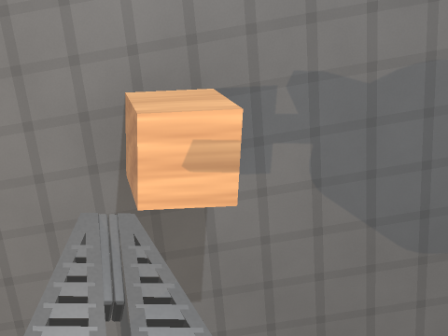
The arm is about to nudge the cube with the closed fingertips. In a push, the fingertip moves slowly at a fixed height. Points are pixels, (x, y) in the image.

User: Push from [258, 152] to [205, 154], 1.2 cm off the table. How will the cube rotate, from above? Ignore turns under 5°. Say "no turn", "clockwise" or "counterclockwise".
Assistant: clockwise
